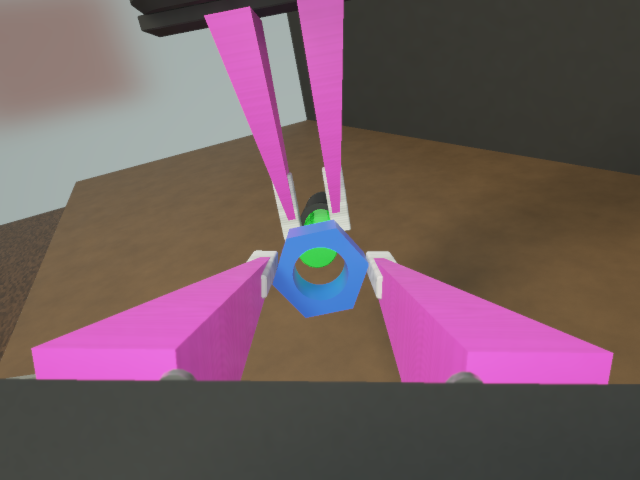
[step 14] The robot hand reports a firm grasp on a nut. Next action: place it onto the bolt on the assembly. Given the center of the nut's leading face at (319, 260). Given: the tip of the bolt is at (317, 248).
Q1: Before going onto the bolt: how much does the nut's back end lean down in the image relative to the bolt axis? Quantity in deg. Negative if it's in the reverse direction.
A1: 1
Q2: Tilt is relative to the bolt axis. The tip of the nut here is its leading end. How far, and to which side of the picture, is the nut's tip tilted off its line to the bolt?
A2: 3° to the left
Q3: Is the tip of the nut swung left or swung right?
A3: It's swung left.
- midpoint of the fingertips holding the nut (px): (321, 260)
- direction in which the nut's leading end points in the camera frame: [-0.02, -0.24, 0.97]
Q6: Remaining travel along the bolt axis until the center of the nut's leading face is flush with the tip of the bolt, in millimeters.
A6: Can't tell exactly when looking along the axis: probably 16 to 35 mm. A side view would help.
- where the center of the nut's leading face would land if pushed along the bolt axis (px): (321, 248)
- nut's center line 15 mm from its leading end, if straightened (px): (318, 271)
